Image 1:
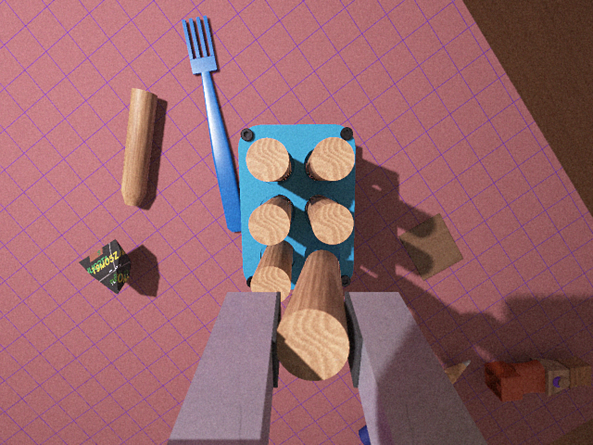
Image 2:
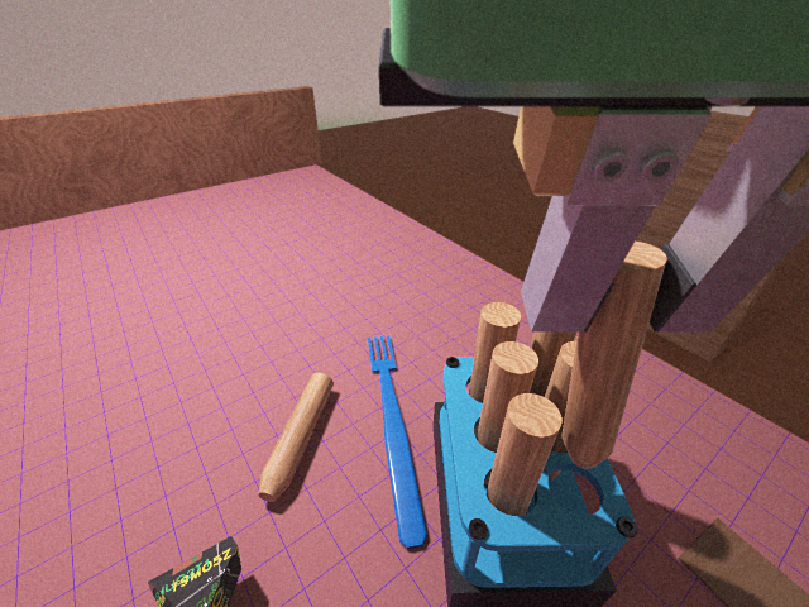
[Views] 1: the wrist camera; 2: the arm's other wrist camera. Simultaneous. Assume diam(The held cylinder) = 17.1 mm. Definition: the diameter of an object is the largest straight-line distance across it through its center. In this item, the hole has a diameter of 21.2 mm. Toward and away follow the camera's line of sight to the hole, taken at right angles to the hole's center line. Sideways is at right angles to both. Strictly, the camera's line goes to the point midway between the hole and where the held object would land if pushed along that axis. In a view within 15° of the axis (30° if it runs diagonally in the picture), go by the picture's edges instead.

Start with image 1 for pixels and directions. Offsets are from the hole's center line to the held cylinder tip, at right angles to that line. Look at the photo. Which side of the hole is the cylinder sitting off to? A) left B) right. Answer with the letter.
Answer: A
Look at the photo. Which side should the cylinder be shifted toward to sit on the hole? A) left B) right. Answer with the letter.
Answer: B
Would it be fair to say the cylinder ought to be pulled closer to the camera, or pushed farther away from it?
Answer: pushed
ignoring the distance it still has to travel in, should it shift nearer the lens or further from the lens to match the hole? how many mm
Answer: further from the lens, 2.0 mm
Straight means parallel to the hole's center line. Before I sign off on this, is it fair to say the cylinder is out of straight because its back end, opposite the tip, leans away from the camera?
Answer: No
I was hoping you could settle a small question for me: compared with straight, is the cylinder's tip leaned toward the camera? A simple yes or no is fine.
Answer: No
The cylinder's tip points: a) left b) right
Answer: b
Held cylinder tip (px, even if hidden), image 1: (322, 262)
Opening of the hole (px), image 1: (322, 255)
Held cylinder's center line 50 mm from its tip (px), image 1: (318, 294)
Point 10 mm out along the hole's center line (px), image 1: (323, 260)
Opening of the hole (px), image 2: (575, 488)
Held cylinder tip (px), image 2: (583, 456)
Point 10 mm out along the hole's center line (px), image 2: (582, 474)
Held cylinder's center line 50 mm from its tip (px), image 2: (605, 357)
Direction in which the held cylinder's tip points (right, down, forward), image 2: [0.12, 0.83, 0.55]
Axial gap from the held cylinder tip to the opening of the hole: 19.7 mm
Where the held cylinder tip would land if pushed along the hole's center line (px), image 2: (570, 484)
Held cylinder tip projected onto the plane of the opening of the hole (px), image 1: (319, 253)
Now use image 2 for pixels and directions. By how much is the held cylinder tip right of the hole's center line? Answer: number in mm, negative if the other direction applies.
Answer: -2.2
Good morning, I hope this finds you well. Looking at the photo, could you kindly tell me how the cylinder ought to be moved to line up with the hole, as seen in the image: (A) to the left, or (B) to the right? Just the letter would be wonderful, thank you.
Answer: B
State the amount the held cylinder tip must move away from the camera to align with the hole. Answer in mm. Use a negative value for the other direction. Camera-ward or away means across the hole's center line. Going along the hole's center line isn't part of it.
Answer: -0.3
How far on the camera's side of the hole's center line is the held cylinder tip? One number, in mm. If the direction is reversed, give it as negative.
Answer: -0.3
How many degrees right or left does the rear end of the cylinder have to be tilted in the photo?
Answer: 8° right.
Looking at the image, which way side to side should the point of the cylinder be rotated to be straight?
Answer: Left
